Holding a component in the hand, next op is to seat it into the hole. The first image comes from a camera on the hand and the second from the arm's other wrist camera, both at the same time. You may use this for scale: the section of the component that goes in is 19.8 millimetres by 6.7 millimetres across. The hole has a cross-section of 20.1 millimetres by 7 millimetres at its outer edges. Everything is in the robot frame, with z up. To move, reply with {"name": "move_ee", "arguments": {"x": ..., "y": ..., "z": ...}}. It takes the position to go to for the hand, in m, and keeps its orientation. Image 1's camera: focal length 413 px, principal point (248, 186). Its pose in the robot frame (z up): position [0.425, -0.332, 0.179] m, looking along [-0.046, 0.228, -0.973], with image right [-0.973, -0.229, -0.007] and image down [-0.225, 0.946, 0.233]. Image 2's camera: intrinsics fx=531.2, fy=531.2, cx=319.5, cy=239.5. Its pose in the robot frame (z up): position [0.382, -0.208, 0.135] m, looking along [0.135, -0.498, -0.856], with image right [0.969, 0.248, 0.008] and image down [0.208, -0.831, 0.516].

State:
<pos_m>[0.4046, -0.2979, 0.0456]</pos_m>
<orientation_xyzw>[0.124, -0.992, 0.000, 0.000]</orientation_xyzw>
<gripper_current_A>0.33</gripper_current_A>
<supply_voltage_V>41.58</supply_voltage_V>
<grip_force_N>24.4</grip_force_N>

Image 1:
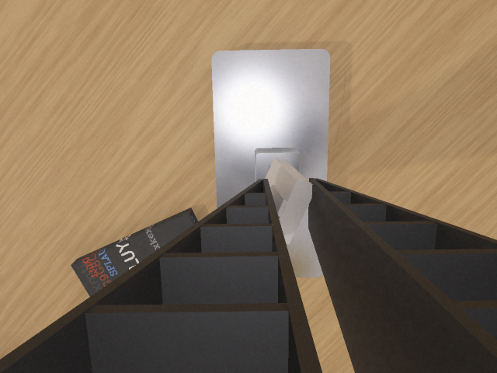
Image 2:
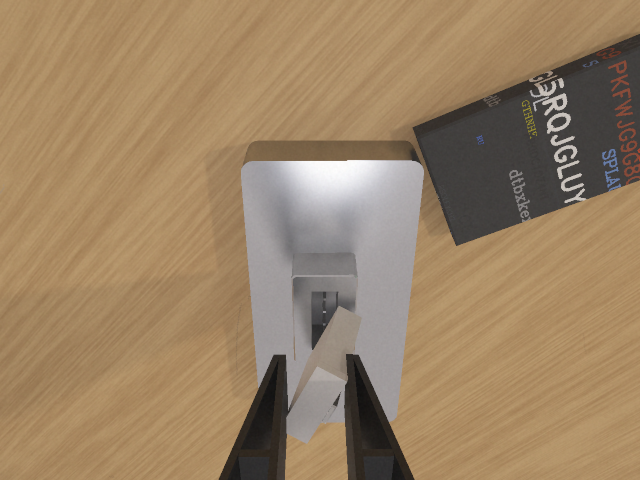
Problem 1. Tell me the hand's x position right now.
0.4046
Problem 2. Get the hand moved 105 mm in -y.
{"name": "move_ee", "arguments": {"x": 0.4046, "y": -0.4029, "z": 0.0456}}
